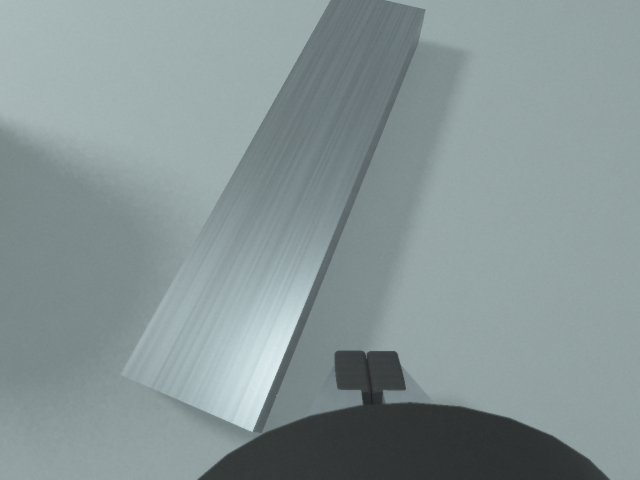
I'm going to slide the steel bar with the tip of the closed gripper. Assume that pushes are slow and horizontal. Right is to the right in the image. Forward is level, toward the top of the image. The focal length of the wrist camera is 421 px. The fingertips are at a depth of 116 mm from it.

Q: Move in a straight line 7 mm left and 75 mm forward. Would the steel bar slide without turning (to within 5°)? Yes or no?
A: Yes
